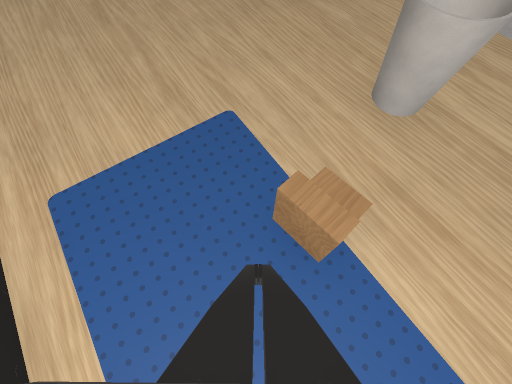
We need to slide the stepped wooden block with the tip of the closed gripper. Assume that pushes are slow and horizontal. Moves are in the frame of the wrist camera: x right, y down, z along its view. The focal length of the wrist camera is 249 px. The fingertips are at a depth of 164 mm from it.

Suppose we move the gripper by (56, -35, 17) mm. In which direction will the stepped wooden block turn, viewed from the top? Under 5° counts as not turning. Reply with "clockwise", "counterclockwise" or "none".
counterclockwise

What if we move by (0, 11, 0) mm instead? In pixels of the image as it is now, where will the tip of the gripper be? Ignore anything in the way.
(258, 283)

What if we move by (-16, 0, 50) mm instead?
(239, 249)
